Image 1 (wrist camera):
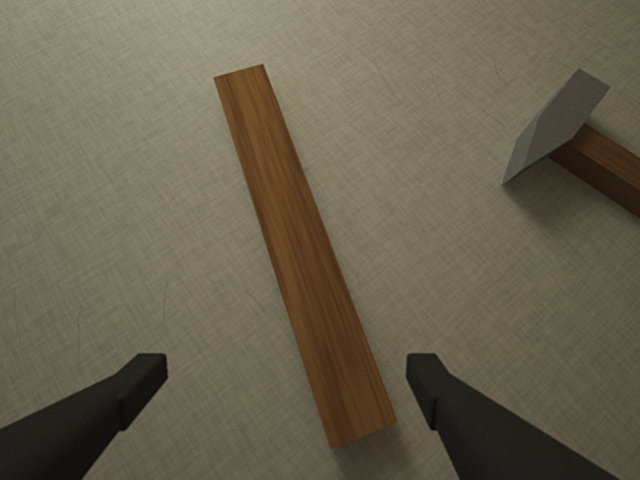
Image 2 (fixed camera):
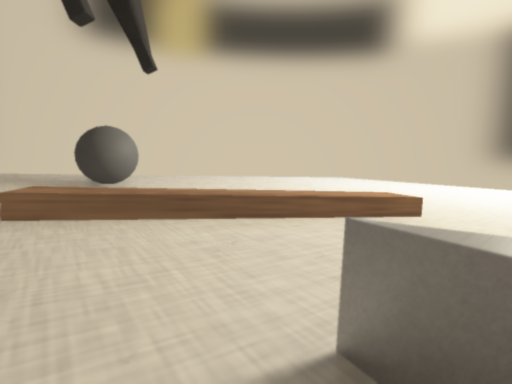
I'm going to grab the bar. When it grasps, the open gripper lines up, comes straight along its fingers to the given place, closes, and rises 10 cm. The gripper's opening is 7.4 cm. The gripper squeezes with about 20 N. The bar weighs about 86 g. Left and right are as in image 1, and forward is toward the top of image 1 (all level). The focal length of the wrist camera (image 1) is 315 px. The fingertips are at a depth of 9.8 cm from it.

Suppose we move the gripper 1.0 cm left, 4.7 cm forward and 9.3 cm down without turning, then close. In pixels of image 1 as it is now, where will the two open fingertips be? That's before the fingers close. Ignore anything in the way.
[230, 272] and [346, 272]

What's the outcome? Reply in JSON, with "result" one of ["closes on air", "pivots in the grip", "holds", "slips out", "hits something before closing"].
{"result": "holds"}

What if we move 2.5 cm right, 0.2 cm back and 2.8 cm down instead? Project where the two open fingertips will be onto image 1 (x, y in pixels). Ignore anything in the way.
[263, 364] and [450, 364]

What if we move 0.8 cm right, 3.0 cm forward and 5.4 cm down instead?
[241, 292] and [388, 292]

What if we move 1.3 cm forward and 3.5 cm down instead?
[209, 324] and [381, 324]

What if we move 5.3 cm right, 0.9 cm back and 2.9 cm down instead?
[334, 382] and [522, 381]
